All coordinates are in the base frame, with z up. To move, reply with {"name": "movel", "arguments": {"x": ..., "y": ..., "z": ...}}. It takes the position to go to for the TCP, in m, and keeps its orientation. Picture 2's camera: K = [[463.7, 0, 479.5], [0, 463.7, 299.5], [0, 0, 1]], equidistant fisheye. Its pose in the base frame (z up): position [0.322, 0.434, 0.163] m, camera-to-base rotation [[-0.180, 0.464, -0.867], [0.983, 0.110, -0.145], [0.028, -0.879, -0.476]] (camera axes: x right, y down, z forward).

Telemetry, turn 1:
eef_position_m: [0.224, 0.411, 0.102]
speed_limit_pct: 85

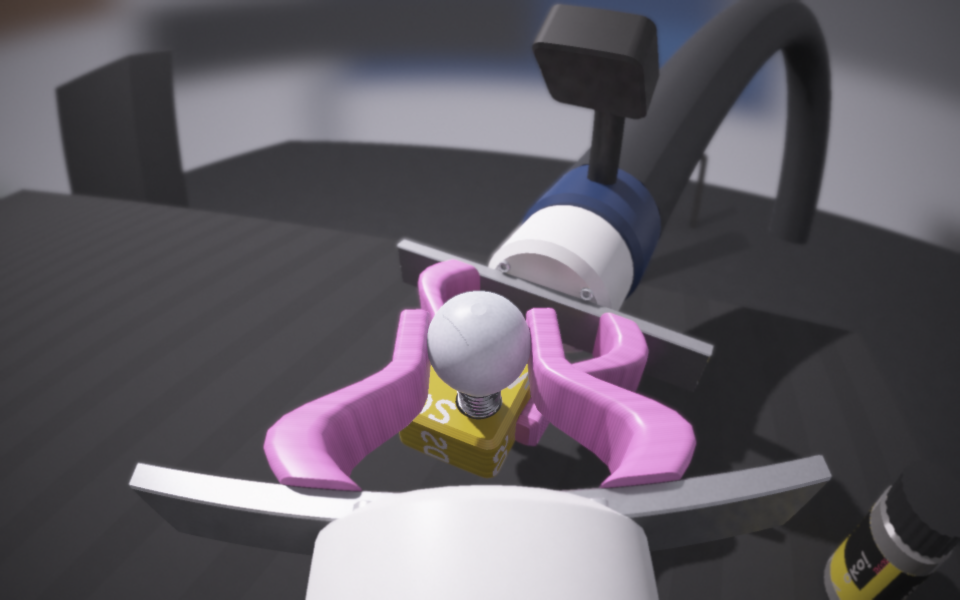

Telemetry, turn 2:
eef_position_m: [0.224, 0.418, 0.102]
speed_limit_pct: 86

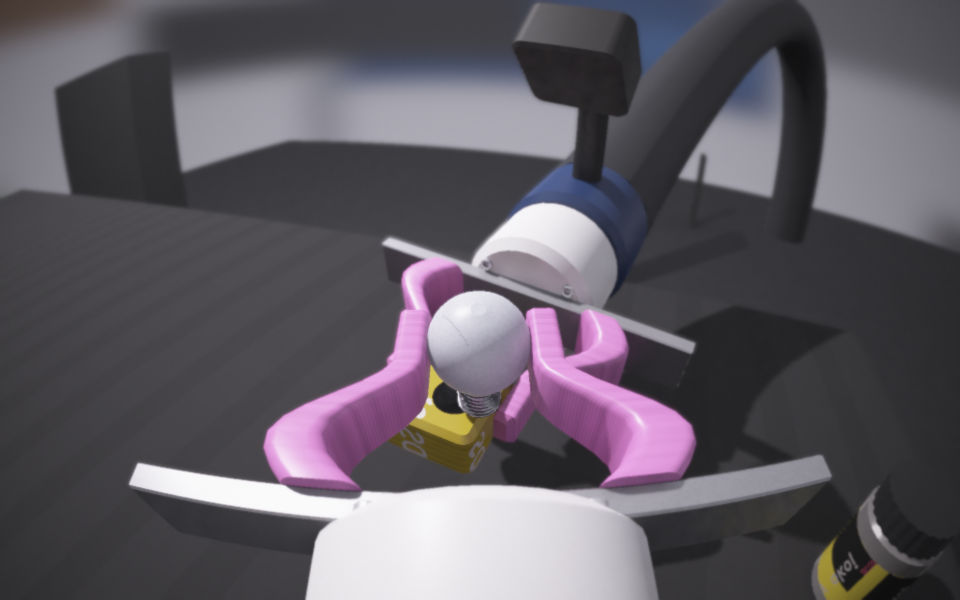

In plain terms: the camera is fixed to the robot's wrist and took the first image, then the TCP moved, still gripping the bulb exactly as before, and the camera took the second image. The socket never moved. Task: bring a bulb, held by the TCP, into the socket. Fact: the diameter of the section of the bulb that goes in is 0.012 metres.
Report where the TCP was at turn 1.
[0.224, 0.411, 0.102]
